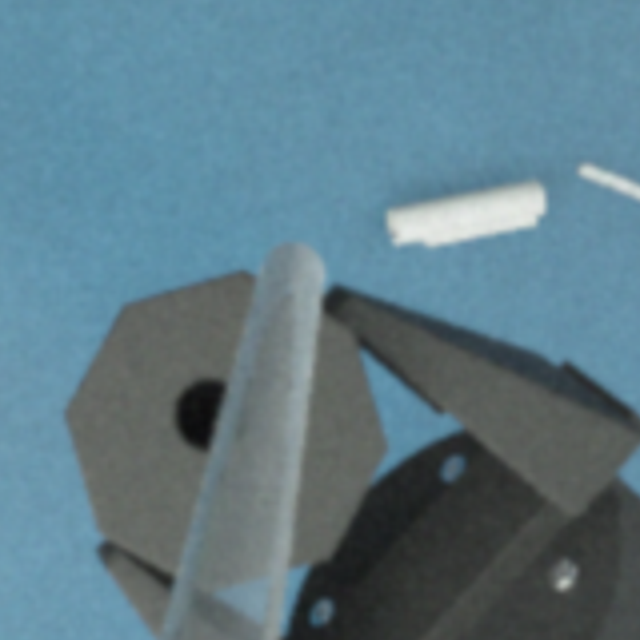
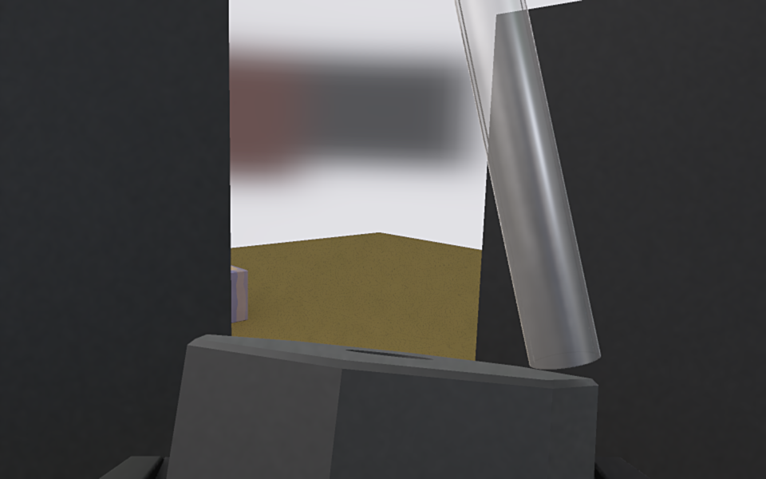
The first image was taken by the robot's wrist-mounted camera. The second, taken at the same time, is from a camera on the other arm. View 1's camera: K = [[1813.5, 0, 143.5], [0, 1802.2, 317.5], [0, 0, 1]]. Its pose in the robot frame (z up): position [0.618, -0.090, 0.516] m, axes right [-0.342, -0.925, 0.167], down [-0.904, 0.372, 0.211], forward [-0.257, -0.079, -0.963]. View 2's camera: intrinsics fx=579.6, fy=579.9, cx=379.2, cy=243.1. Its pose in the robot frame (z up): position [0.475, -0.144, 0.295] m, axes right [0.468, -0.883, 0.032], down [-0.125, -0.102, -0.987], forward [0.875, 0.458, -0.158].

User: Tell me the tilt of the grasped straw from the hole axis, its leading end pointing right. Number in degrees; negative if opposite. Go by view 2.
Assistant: 16

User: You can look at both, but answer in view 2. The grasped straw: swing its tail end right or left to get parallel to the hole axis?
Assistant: Right

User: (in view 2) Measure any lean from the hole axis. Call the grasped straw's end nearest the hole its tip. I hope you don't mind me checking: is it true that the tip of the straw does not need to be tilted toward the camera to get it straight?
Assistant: No

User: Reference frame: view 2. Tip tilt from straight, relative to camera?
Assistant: 10° away from the camera.

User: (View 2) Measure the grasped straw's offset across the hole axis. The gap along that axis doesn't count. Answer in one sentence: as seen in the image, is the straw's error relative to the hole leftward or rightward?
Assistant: Its error is rightward.

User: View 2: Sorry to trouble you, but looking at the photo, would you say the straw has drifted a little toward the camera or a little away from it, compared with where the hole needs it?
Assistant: away

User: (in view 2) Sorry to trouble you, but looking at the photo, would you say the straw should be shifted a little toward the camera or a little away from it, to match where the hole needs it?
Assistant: toward
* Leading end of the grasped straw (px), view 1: (292, 272)
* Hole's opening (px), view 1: (210, 415)
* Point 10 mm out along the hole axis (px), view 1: (212, 415)
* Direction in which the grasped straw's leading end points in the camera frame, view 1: [0.12, -0.26, 0.96]
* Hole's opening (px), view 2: (389, 354)
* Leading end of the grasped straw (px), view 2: (564, 359)
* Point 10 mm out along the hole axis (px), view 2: (397, 273)
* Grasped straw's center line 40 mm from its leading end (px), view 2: (502, 62)
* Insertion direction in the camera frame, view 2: [-0.11, 0.98, -0.15]
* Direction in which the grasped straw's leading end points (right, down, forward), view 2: [0.20, 0.98, -0.03]
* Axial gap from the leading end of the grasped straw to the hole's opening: 2 mm
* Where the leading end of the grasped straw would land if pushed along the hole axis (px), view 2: (563, 372)
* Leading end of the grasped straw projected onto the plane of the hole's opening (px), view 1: (291, 273)

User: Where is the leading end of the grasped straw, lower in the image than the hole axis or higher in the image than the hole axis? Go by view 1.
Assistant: Higher

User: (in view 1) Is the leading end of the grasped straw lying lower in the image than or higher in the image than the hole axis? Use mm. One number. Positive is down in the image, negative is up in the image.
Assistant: -20

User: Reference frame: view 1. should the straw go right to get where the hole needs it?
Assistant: no
